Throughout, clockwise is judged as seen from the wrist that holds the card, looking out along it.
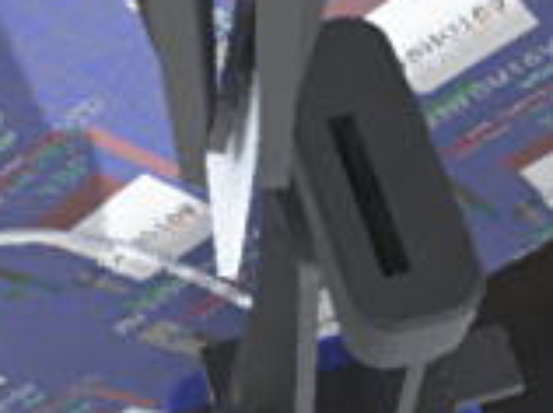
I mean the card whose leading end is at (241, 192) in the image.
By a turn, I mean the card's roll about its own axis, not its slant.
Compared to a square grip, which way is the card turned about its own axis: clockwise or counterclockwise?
clockwise
